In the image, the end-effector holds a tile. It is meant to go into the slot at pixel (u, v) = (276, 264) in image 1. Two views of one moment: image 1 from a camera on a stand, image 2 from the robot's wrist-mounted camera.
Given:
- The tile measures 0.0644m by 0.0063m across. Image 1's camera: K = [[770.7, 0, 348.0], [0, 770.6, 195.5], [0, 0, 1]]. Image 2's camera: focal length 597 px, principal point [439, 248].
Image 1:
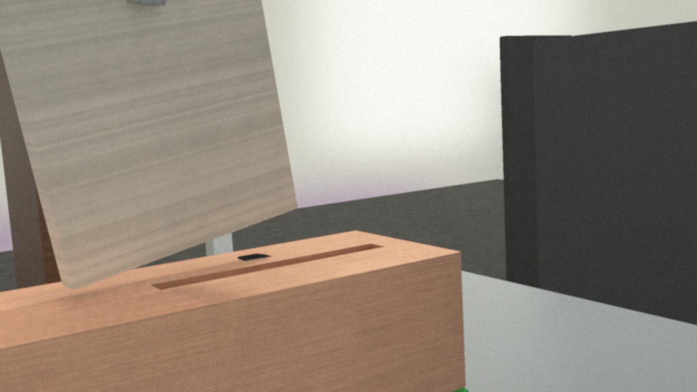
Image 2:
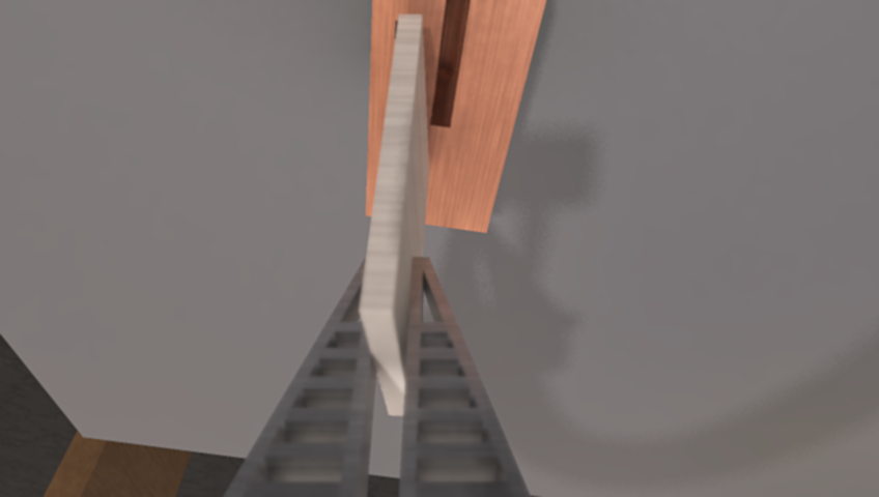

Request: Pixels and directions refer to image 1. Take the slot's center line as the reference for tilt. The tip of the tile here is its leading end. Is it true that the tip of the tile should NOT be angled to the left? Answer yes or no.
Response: no

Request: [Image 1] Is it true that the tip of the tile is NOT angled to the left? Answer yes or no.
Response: yes

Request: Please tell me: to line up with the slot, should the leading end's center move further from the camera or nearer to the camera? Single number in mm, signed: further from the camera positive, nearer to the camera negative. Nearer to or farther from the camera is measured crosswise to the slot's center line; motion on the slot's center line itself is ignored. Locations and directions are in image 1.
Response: 0.4

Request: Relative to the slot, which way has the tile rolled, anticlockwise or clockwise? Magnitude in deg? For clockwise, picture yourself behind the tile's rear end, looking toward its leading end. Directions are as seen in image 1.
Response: anticlockwise, 7 degrees

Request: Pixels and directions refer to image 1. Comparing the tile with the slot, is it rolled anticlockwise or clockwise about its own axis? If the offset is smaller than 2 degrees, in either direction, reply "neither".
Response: anticlockwise

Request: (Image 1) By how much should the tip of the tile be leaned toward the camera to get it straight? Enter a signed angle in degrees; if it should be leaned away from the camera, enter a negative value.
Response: 7°

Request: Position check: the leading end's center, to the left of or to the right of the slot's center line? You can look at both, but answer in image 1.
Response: left

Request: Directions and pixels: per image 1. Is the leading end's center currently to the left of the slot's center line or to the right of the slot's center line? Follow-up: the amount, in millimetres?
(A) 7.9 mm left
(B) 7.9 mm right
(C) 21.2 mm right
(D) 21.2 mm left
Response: D
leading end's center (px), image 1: [190, 243]
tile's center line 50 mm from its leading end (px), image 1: [148, 44]
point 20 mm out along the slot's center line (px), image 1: [271, 187]
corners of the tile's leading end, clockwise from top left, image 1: [62, 285], [284, 205], [297, 208], [73, 291]
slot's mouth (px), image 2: [452, 38]
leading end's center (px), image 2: [416, 103]
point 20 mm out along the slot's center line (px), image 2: [447, 75]
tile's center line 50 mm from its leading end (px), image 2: [403, 235]
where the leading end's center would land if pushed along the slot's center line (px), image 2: [418, 90]
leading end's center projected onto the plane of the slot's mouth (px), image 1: [193, 272]

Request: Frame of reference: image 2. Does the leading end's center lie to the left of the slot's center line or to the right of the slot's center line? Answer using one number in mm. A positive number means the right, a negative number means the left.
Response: -7.7

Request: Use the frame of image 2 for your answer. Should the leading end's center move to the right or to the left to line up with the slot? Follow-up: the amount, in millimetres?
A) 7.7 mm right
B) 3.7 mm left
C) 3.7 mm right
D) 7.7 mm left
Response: A

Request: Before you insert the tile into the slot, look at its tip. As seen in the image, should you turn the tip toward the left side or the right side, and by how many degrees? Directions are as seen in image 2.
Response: The right side, 4 degrees
